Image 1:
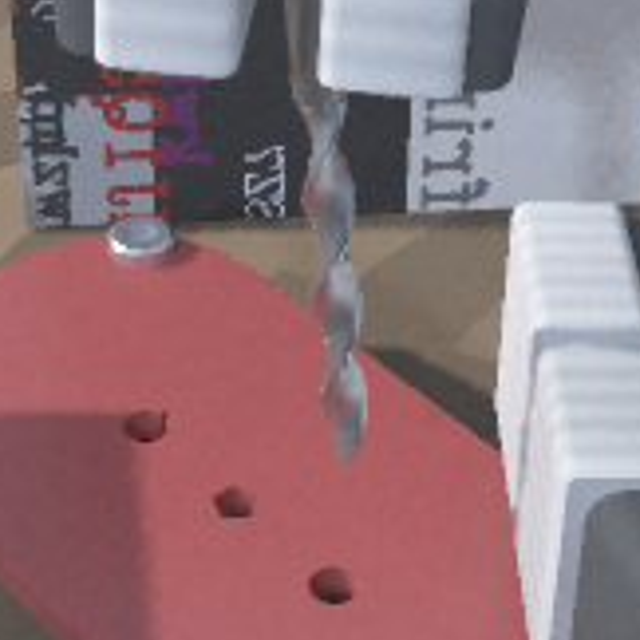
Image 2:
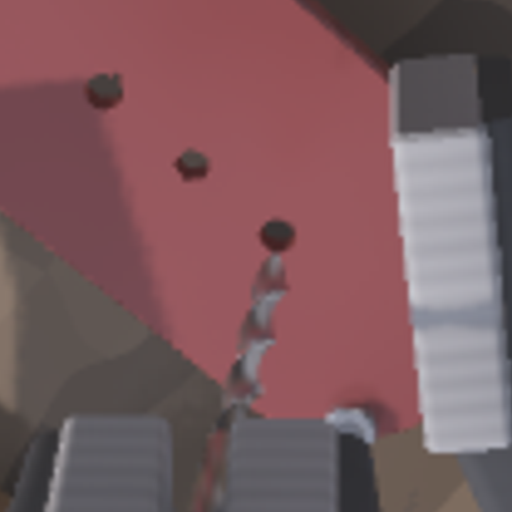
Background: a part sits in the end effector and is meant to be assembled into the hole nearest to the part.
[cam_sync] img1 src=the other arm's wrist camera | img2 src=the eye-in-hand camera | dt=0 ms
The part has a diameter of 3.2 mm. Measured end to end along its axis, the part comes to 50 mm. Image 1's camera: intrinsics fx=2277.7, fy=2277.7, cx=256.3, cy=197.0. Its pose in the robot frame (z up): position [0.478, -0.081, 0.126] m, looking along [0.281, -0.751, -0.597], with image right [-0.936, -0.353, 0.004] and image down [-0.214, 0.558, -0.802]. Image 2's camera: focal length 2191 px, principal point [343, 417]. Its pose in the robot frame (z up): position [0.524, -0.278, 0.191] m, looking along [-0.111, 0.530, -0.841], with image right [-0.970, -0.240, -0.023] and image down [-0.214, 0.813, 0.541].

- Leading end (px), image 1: [346, 445]
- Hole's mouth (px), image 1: [333, 585]
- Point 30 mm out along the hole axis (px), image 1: [345, 235]
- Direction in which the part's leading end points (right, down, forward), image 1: [0.08, 0.80, 0.59]
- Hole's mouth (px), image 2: [278, 236]
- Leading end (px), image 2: [276, 269]
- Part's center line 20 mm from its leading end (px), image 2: [242, 391]
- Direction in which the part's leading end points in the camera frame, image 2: [0.11, -0.54, 0.83]
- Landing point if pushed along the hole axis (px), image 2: [281, 212]
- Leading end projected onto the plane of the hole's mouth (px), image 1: [342, 560]
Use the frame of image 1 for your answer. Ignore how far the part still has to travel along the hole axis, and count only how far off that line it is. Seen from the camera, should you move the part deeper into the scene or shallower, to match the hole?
Shallower
